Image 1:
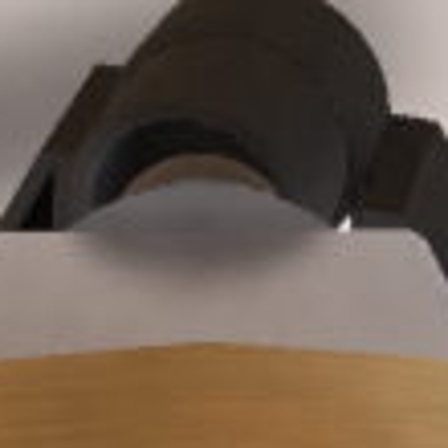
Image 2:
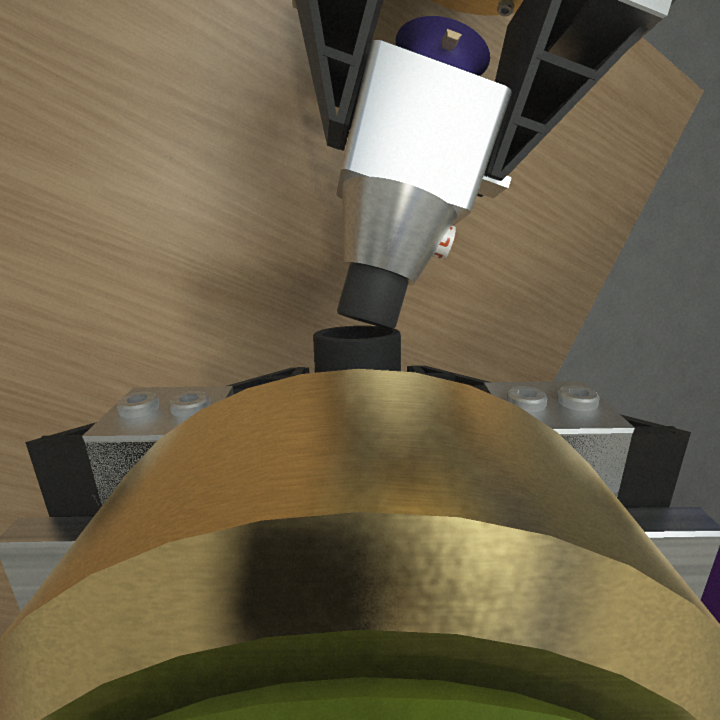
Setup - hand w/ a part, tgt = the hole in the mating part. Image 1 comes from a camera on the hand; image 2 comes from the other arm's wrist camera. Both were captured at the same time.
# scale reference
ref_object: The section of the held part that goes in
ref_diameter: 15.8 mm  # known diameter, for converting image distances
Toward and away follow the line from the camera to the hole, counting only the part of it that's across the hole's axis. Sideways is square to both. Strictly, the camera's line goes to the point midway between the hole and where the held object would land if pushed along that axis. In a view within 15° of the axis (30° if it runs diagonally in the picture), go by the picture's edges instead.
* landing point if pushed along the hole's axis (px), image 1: (210, 223)
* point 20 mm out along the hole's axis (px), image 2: (354, 253)
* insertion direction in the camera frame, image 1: [0.31, -0.51, 0.80]
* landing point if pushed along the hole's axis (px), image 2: (365, 332)
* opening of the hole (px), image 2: (356, 332)
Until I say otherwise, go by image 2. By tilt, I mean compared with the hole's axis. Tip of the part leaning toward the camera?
Yes
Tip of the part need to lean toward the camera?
No
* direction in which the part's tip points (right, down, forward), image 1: [0.00, -0.38, 0.93]
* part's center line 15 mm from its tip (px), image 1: (200, 301)
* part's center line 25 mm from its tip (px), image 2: (392, 227)
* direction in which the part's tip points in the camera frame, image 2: [-0.27, 0.96, 0.03]
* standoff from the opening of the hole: 2.8 mm
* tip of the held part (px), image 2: (365, 321)
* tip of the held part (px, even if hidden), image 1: (200, 238)
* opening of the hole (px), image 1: (185, 215)
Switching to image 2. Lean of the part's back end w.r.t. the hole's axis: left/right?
right
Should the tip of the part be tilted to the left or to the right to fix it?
The tip should be tilted to the right.
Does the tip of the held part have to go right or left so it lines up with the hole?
left
